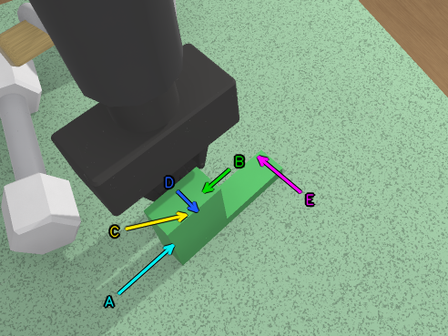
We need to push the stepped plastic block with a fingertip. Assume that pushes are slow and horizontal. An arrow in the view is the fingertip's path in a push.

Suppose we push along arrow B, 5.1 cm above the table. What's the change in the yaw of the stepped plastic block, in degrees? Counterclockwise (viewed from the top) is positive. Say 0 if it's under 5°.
0
